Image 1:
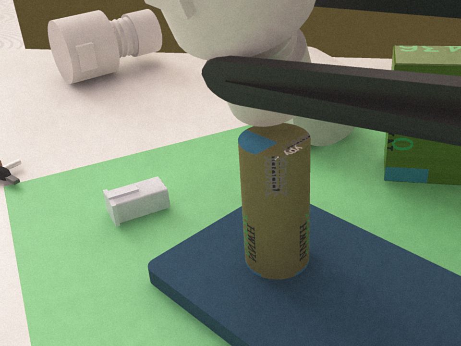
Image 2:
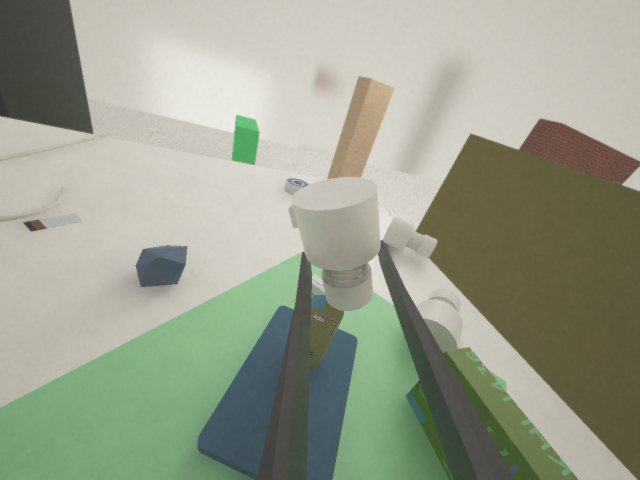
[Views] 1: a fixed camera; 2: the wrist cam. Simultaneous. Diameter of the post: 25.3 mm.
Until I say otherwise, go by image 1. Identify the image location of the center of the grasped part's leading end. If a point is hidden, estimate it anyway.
(271, 92)

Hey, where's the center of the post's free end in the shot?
(274, 138)

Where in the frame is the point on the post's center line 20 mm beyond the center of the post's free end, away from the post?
(272, 84)

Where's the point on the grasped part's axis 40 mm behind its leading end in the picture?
(241, 4)

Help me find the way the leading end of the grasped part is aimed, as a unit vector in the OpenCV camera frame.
[0.29, 0.57, 0.77]

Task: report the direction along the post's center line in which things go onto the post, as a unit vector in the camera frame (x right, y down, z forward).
[0.06, 0.85, 0.52]

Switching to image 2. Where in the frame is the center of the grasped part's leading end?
(349, 293)

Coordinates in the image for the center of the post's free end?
(326, 308)

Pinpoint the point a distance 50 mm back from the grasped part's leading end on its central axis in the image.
(339, 230)

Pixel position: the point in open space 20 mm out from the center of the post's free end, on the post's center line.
(335, 287)

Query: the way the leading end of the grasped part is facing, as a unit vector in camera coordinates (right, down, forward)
[0.16, 0.84, 0.51]

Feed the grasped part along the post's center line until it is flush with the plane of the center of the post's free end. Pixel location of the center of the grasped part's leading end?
(344, 304)

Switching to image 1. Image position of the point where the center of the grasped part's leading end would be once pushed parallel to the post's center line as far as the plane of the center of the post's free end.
(272, 119)

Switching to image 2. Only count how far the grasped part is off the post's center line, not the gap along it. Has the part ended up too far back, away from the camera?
Yes

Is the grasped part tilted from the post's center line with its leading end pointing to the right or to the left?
Right

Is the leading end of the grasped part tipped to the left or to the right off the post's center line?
Right
